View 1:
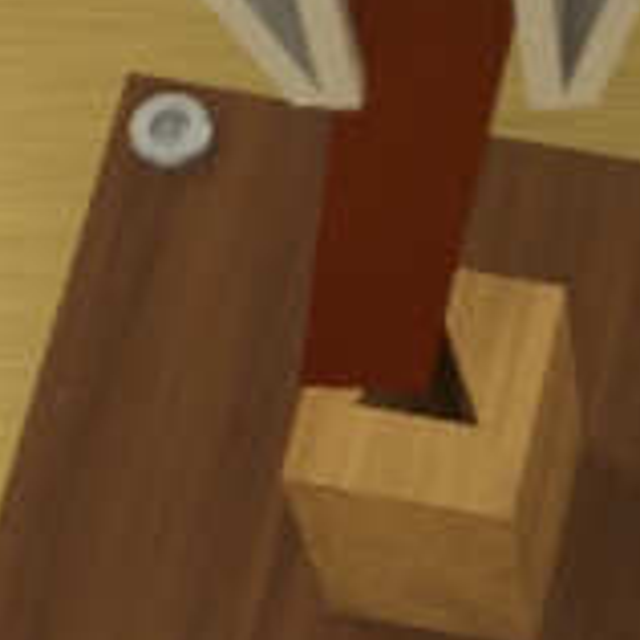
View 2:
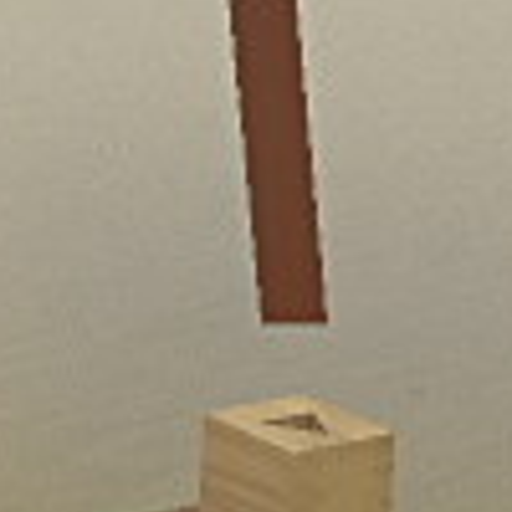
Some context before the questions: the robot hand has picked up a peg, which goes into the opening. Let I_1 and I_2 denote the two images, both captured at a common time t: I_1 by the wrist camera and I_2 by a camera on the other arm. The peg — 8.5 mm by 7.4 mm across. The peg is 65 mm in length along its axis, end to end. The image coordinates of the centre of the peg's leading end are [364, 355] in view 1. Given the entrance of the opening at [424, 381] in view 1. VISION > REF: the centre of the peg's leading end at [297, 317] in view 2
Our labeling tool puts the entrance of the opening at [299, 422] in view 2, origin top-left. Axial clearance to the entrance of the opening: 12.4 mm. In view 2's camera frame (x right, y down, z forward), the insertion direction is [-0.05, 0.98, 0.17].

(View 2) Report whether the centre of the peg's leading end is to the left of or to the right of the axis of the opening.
Left
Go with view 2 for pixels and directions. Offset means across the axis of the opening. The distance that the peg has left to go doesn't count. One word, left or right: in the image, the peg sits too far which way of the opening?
left
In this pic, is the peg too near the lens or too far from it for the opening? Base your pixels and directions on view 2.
Too far
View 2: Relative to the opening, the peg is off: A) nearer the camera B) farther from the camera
B
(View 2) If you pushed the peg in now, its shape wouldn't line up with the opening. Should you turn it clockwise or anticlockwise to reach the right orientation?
Turn it clockwise.
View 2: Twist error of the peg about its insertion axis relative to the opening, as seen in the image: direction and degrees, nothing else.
counterclockwise 11°
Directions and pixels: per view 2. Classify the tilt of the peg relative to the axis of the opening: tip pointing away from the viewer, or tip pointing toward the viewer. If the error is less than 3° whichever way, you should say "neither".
Away
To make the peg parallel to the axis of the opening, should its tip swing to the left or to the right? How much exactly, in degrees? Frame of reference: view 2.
8° left
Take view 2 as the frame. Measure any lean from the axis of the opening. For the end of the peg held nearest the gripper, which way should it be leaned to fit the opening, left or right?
right
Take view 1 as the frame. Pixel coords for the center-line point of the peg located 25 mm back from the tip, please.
[390, 208]
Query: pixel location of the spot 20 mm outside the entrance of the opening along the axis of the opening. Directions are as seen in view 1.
[396, 259]
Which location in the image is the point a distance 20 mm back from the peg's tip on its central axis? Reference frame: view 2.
[282, 167]
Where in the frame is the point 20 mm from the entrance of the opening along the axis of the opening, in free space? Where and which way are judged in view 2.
[308, 268]
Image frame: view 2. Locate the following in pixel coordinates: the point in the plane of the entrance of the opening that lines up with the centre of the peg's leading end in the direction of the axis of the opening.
[291, 412]
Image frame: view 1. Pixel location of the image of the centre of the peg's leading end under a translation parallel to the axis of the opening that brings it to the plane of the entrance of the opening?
[384, 426]
